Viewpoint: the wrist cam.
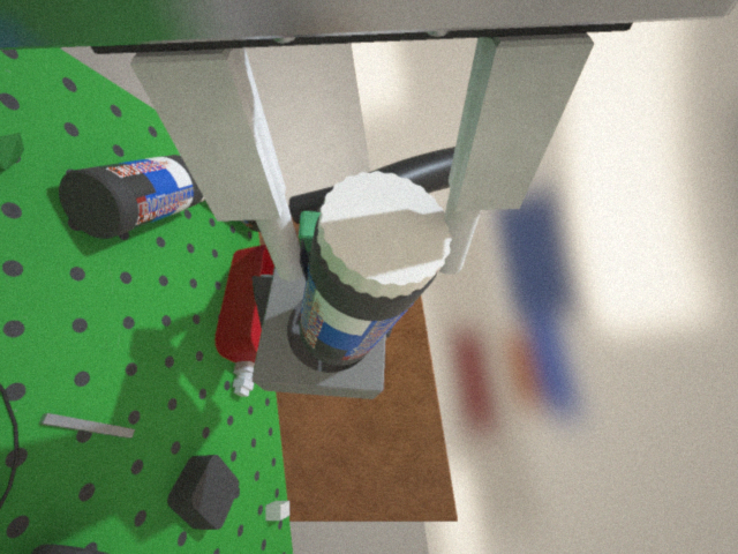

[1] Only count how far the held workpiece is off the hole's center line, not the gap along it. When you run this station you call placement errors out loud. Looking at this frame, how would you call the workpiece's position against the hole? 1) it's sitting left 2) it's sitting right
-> 2
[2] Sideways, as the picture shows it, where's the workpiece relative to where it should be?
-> Too far right
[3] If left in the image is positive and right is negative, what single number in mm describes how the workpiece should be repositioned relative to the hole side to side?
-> +5.2 mm
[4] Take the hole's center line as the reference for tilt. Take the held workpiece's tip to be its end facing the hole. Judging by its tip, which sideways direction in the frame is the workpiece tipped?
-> Left
